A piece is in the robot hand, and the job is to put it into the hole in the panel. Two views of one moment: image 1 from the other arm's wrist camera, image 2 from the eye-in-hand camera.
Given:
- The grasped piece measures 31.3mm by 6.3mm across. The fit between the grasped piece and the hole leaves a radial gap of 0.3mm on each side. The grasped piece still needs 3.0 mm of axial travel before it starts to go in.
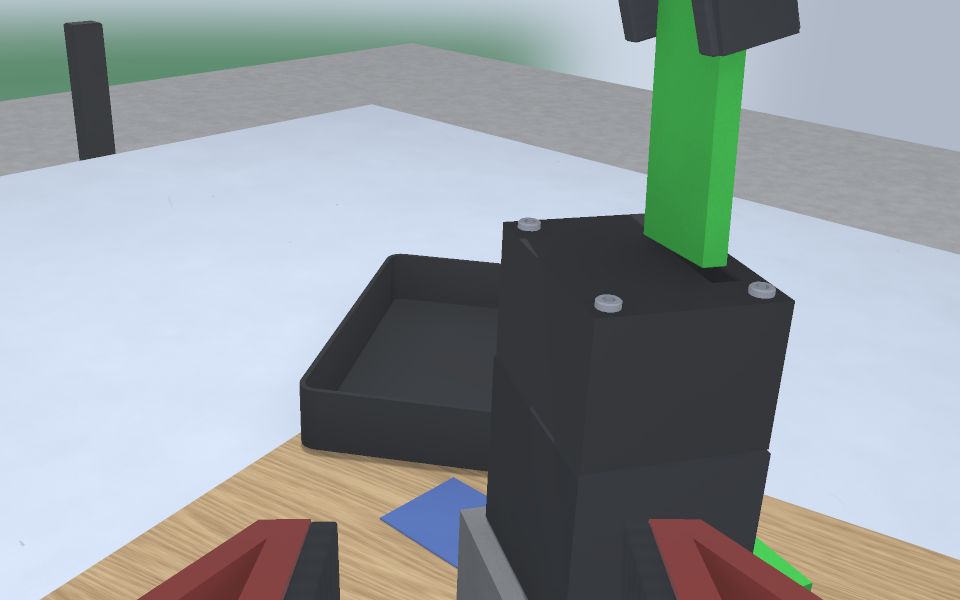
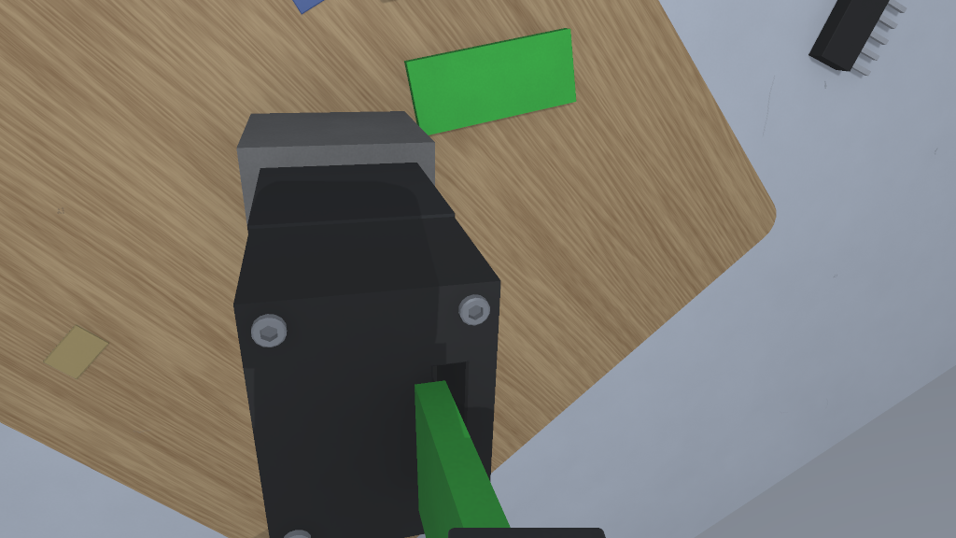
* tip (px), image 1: (682, 249)
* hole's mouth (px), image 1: (694, 257)
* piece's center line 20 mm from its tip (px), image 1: (688, 170)
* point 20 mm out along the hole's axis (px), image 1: (704, 180)
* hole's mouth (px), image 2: (449, 427)
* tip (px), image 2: (431, 447)
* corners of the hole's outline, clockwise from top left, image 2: (433, 367), (466, 363), (463, 481), (433, 486)
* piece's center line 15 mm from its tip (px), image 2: (446, 494)
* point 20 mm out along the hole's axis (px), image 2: (473, 495)
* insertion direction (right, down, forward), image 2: [-0.26, -0.40, 0.88]
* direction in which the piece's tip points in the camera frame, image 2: [-0.25, -0.32, 0.91]
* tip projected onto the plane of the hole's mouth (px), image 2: (428, 438)
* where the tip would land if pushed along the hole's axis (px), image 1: (681, 261)
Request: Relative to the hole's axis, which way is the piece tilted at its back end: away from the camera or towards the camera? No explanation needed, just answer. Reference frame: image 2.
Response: towards
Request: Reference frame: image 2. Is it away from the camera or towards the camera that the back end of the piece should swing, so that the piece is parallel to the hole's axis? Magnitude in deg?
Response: 5.1 degrees away
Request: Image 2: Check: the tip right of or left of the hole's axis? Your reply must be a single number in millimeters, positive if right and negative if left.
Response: -4.9
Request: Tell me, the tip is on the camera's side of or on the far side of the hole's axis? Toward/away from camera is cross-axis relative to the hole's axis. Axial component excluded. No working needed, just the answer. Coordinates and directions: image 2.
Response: far side
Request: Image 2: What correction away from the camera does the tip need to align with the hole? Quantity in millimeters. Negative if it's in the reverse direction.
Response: -0.7
